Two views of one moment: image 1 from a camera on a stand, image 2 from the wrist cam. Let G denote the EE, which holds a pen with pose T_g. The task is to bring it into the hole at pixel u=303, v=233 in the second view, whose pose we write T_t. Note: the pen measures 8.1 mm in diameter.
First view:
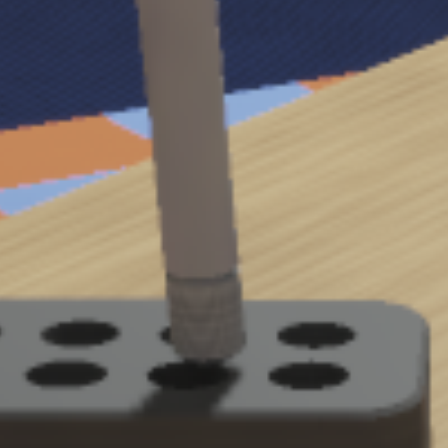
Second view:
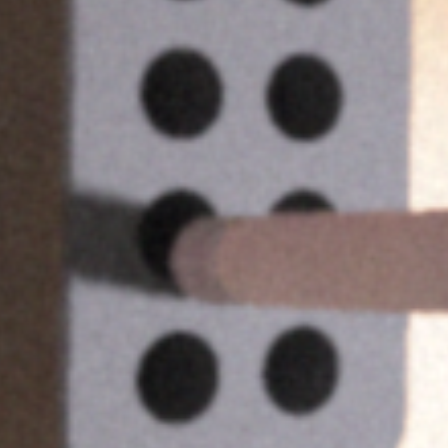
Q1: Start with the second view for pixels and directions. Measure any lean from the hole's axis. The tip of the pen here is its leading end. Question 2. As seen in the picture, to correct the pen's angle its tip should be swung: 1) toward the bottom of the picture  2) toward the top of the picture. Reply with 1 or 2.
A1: 2
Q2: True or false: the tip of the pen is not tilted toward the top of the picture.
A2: True
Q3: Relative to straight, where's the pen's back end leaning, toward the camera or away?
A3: It's leaning toward the camera.
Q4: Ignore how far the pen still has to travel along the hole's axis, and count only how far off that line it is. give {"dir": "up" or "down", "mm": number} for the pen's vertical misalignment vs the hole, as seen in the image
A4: {"dir": "down", "mm": 3.2}
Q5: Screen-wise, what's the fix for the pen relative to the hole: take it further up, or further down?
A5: Take it further up on the screen.
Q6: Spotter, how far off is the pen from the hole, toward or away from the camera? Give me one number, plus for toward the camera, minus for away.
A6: +10.8 mm
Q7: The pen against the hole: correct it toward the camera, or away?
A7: away
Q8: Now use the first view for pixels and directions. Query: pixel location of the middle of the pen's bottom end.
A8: [209, 353]
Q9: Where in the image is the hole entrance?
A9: [198, 334]
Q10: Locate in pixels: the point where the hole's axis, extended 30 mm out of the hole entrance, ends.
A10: [187, 71]
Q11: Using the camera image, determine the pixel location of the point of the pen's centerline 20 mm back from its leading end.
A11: [193, 179]
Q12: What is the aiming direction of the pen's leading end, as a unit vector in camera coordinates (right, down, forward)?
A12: [0.03, 0.86, 0.50]
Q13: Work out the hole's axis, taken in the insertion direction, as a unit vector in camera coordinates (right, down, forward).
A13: [-0.01, 0.90, 0.44]
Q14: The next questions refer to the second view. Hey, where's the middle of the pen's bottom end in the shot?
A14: [209, 260]
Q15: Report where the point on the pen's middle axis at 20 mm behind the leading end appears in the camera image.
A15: [306, 261]
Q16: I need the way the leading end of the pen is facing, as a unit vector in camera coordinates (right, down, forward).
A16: [-0.53, 0.07, 0.85]
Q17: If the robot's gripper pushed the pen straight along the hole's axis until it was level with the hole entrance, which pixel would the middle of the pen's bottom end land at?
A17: [200, 259]
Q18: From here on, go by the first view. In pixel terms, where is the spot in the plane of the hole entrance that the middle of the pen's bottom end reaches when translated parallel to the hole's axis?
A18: [210, 368]
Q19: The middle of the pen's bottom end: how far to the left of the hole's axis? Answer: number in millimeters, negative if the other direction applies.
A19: -1.2
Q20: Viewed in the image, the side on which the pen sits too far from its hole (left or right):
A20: Right
